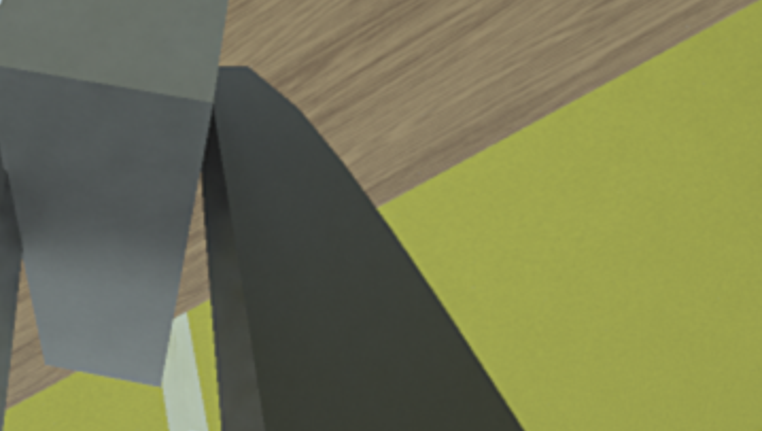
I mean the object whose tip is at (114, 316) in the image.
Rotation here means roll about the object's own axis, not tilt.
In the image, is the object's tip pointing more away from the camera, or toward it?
away

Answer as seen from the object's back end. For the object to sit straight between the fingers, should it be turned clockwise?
no
